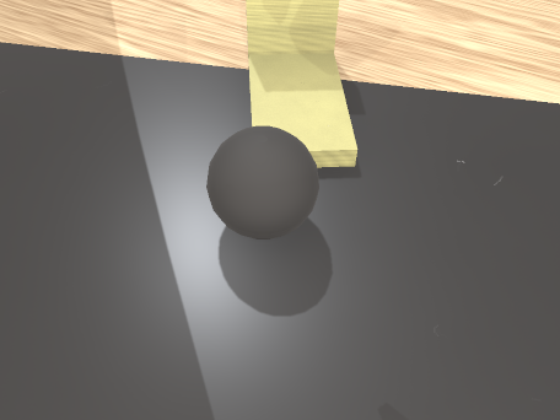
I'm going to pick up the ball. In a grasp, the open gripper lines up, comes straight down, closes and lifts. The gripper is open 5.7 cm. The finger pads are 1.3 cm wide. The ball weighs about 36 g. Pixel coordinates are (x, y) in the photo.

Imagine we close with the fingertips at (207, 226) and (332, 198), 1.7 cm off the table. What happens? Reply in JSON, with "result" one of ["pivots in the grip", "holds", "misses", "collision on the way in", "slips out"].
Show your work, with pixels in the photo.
Way in: clear.
The fingers overlap it by 3.1 cm from their tips.
Width at the pads: 4.7 cm
Once gripped, the pads press on it about 20° from head-on.
Weight: about 36 g
Center of mass: (263, 183), 1.1 cm horizontally from the middle of where it's gripped
The pads can hold that.
Answer: {"result": "holds"}
